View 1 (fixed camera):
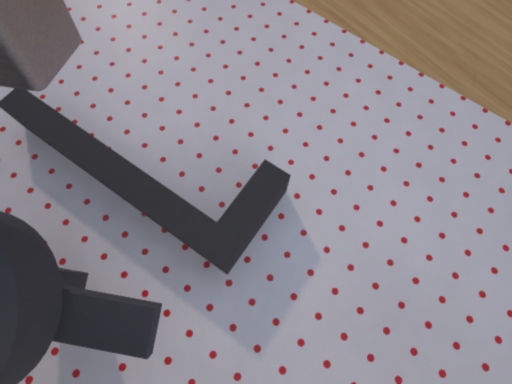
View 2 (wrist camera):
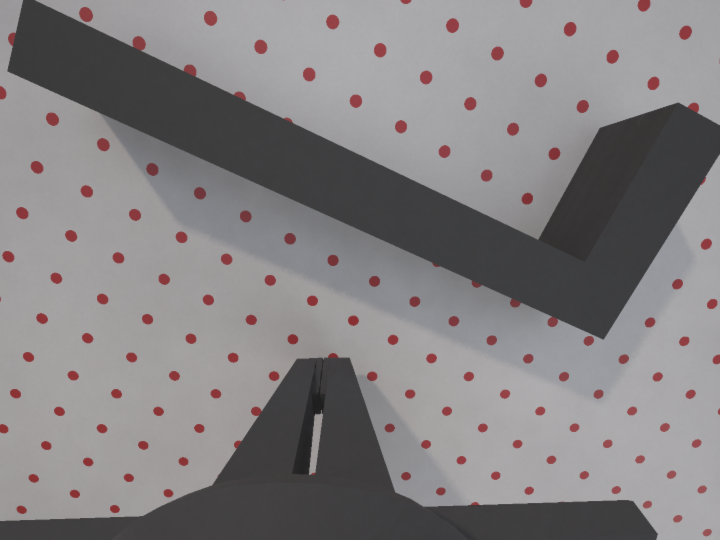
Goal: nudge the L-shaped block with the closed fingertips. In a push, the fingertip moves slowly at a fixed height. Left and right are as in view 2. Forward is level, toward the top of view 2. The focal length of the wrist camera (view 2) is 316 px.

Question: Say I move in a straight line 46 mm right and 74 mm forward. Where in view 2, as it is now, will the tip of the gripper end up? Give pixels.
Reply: (484, 117)

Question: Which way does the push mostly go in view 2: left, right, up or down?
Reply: up

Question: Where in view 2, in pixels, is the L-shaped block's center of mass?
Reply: (406, 192)

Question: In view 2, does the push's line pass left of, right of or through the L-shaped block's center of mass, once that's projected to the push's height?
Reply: Right of it

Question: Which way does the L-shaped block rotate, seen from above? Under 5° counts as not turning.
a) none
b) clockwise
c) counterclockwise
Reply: c
